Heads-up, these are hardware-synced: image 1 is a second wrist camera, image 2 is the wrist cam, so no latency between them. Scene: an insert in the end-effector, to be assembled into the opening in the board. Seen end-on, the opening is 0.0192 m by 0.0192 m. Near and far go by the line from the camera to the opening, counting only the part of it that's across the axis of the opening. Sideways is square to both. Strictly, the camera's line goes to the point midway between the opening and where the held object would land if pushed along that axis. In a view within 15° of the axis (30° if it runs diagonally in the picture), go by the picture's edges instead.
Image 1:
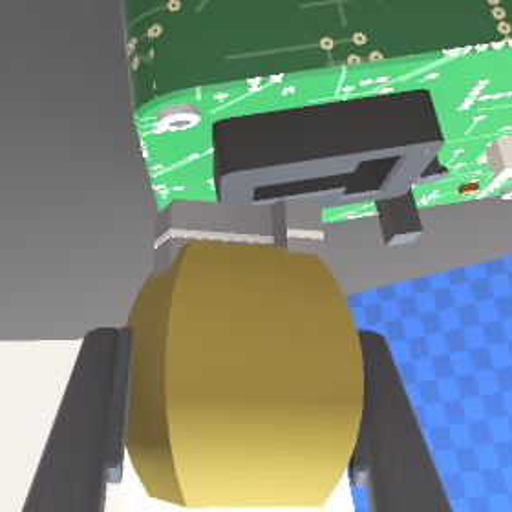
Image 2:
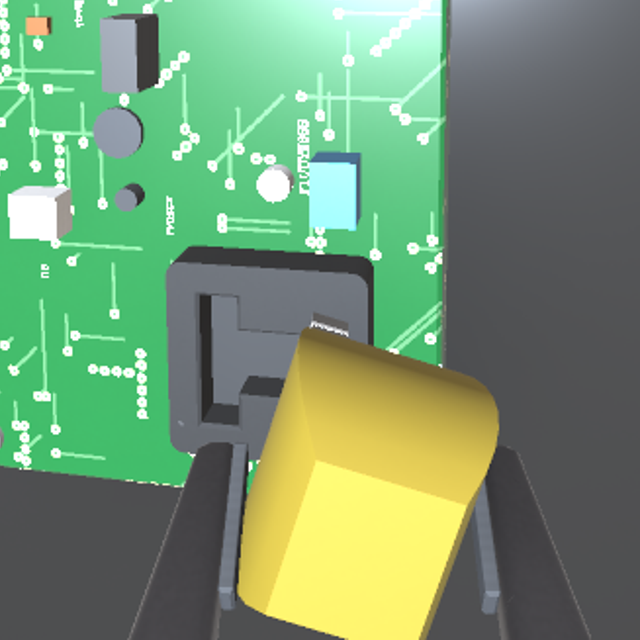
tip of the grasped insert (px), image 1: [229, 211]
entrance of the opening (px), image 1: [323, 186]
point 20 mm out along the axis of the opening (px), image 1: [357, 342]
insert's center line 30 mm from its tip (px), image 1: [231, 471]
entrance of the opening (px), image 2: [265, 366]
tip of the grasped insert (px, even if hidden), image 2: [358, 391]
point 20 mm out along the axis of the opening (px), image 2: [224, 446]
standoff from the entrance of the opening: 2 mm
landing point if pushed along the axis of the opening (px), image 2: [360, 384]
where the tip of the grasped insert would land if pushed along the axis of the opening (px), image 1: [227, 198]
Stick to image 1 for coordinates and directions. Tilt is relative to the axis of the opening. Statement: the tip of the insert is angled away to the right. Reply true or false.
true
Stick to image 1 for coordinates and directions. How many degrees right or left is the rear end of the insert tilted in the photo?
9° left.
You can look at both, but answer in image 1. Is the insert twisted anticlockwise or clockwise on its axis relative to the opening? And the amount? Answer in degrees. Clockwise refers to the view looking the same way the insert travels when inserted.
clockwise, 17 degrees
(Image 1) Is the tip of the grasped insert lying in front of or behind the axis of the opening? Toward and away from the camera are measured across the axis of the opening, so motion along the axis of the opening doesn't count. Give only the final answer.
in front
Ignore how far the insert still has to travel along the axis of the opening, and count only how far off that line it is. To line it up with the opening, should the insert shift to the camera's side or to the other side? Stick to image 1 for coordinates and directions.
the other side
